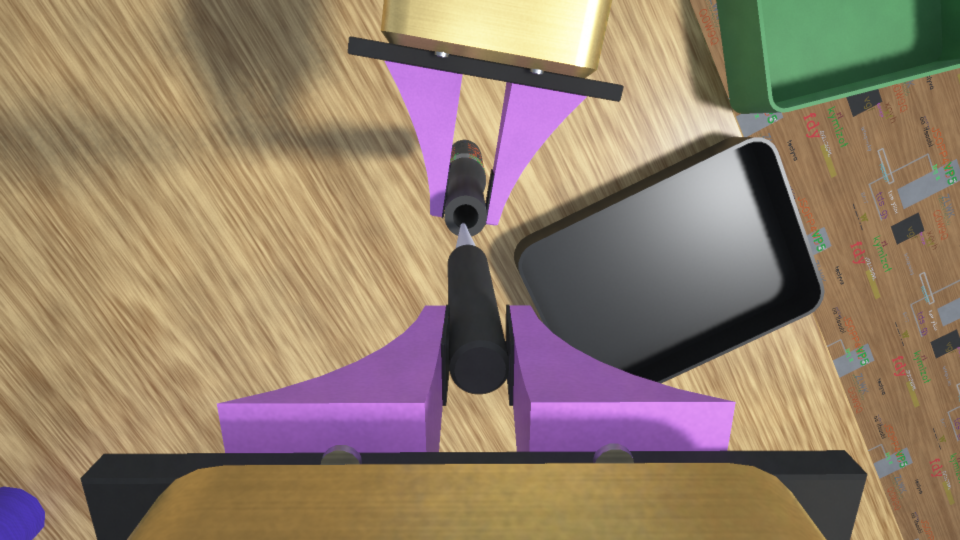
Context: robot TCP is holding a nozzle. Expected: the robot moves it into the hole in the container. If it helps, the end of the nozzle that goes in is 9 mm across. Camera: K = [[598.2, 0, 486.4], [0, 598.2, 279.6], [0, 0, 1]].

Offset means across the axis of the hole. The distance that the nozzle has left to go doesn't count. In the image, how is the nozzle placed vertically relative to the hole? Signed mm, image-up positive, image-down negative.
-3.3 mm

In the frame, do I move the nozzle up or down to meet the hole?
up

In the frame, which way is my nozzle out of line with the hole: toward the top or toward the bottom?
bottom

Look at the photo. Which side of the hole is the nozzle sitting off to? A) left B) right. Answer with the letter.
A

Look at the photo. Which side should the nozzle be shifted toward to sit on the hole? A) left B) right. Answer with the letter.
B

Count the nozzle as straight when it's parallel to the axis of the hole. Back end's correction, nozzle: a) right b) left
b
